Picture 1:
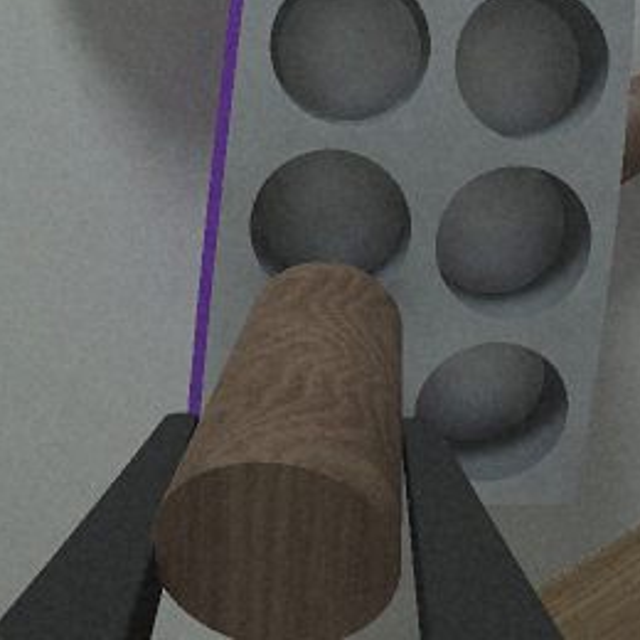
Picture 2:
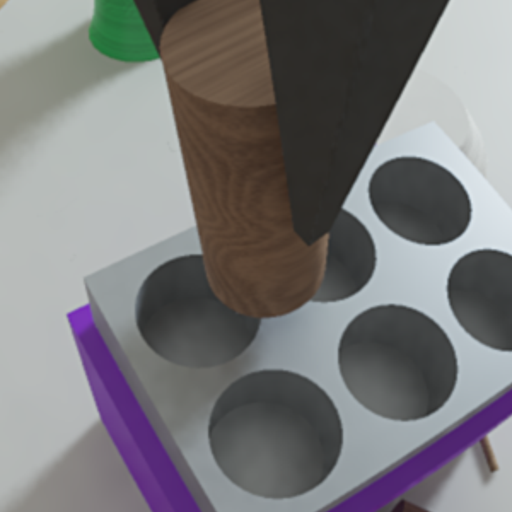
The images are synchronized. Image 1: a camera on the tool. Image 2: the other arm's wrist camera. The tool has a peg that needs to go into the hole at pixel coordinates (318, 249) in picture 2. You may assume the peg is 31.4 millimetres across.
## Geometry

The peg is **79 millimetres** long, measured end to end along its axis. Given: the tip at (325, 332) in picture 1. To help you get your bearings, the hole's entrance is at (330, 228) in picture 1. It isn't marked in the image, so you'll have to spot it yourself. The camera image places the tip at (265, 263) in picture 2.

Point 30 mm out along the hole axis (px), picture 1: (327, 254)
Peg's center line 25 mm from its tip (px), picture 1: (313, 385)
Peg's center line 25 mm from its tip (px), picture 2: (262, 211)
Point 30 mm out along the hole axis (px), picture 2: (339, 186)
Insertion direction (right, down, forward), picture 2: [-0.04, 0.45, 0.89]
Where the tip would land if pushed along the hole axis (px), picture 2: (261, 282)
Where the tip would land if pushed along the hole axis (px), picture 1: (326, 319)
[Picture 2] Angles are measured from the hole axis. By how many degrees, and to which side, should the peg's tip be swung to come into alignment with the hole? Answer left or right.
7 degrees, left
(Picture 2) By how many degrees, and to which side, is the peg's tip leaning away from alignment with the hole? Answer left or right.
7 degrees, right
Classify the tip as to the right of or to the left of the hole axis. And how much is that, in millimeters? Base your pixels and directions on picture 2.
Left, 13.1 mm
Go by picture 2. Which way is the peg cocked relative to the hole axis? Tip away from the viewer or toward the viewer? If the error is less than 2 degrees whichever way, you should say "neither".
Away
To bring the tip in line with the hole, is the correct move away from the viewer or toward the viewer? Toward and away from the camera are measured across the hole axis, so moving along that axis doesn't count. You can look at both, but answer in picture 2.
Away
